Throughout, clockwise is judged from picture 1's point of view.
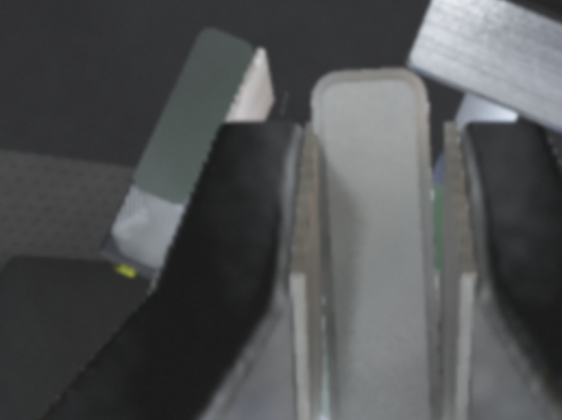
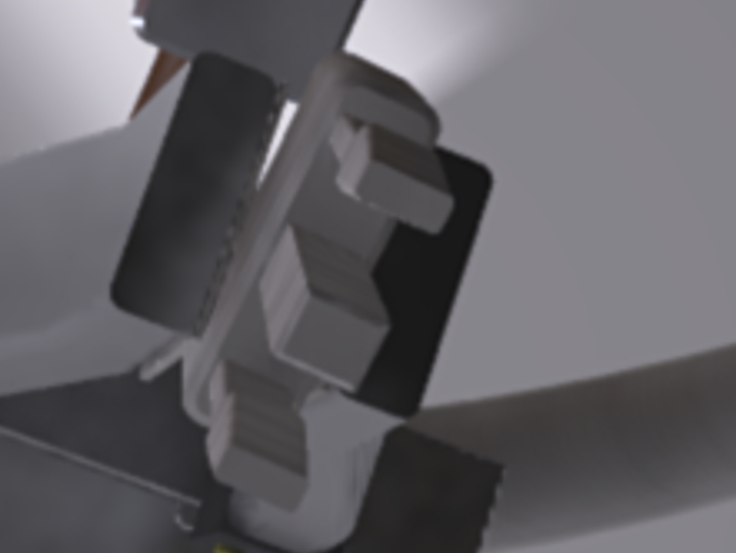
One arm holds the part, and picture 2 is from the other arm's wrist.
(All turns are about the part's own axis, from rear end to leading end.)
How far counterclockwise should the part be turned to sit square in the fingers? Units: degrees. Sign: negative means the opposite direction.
-3
